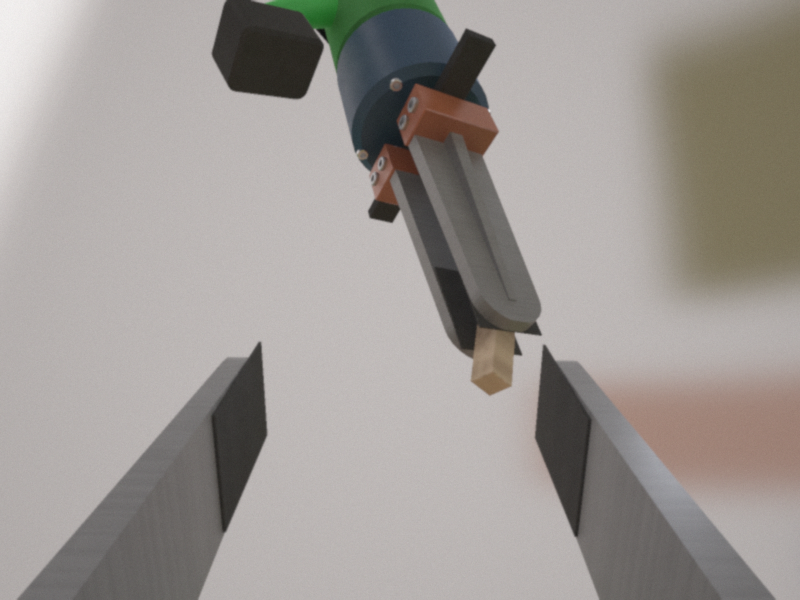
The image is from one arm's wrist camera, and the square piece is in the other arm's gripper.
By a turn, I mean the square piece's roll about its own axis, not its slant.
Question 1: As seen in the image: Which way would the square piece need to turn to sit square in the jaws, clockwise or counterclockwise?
counterclockwise
